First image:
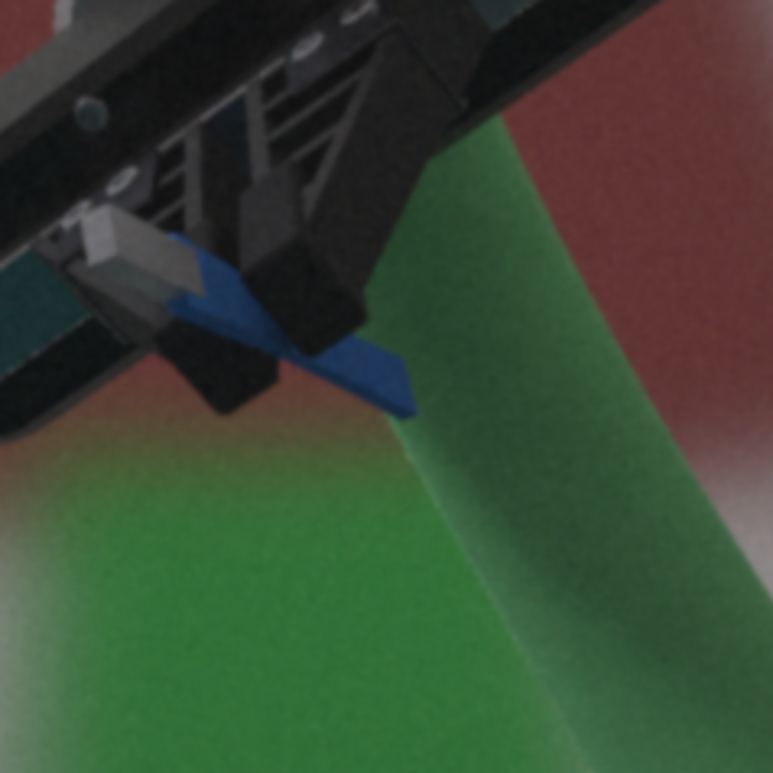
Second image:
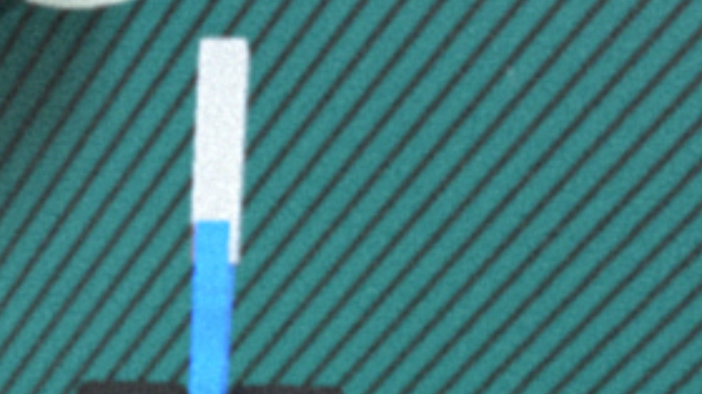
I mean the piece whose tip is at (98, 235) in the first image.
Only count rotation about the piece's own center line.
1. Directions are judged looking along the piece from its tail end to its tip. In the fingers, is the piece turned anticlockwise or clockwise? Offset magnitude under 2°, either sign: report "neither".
anticlockwise
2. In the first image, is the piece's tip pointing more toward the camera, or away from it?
toward
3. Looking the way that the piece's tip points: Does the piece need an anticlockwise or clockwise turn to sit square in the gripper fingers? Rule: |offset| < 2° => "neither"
clockwise
